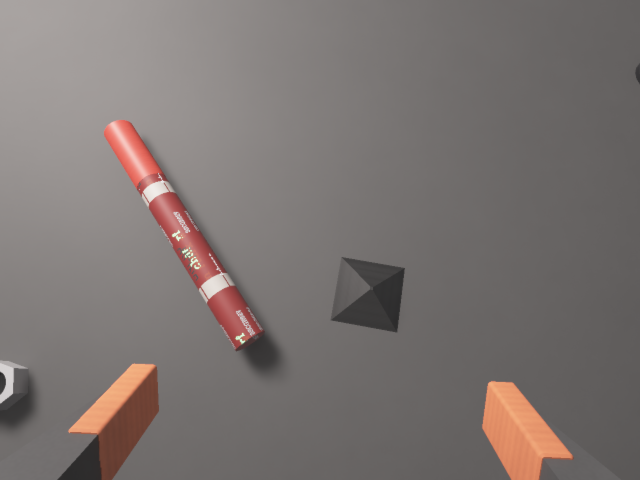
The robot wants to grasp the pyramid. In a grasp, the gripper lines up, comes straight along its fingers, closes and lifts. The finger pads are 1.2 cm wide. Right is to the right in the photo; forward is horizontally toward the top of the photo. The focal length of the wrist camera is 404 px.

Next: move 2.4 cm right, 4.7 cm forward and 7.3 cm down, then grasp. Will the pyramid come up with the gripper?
No.

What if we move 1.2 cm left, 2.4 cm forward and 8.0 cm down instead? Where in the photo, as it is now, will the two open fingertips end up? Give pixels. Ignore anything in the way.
(202, 332) and (389, 341)

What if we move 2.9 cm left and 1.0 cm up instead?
(31, 389) and (384, 407)
